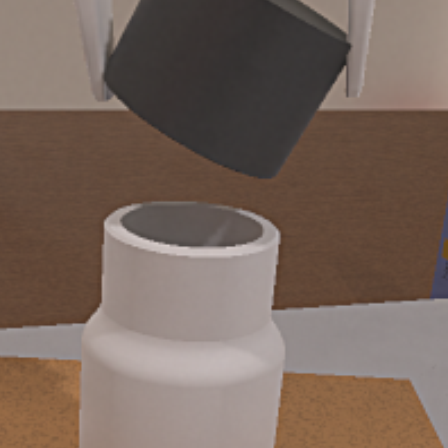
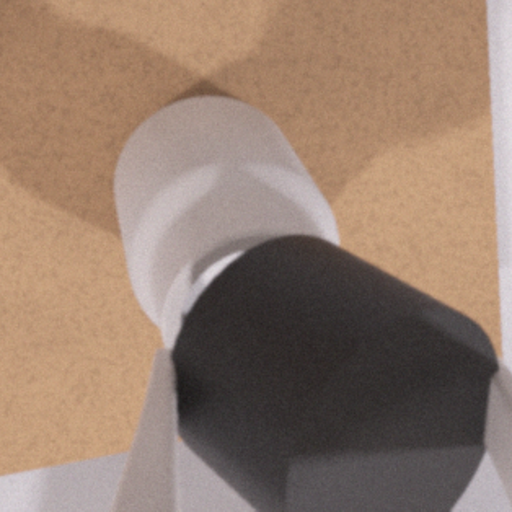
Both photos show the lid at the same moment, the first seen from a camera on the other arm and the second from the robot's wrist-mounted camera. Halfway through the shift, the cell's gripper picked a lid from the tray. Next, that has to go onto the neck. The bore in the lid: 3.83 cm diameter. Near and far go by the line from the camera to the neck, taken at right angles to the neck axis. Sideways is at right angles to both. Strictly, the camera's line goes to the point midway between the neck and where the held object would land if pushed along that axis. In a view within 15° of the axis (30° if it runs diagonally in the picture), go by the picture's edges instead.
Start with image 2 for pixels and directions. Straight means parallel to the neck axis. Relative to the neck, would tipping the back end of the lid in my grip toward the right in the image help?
No
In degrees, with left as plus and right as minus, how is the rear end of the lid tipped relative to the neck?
-24°
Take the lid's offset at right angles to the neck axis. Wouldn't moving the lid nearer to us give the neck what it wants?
No
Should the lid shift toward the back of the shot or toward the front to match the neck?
Toward the back
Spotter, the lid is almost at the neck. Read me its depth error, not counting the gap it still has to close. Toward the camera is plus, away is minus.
+6 mm
